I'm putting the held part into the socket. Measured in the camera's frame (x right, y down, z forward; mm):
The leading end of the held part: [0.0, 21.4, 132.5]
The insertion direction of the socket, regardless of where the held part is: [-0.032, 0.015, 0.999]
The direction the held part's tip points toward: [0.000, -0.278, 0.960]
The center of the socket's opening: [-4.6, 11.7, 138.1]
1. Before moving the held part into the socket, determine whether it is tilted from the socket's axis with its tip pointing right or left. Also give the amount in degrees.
right, 2°
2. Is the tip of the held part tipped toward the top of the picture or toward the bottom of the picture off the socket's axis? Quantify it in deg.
up, 17°
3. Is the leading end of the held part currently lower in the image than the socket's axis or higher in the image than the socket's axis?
lower
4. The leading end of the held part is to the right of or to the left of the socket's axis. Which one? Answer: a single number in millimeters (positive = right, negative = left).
4.4
